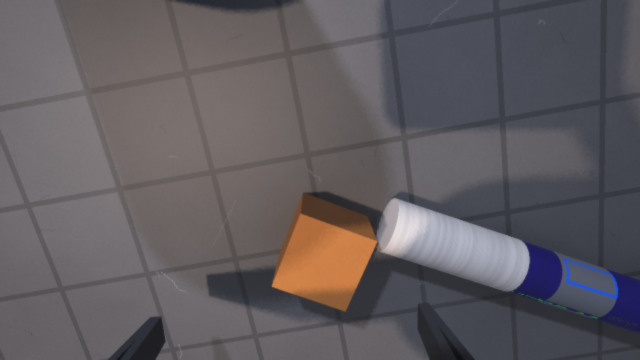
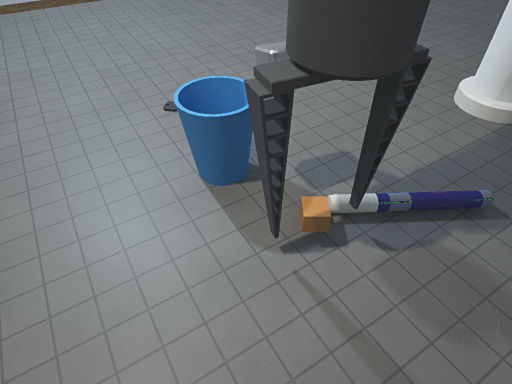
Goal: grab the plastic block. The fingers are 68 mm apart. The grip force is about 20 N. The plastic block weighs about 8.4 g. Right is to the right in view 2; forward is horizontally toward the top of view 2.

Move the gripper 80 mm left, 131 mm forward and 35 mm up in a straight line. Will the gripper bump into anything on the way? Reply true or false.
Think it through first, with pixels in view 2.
Path of the gripper's tip: (315, 219) to (221, 95)
Height above the table: 23 mm to 58 mm
After 76 mm, a finger hits the cup at (222, 115).
Answer: true
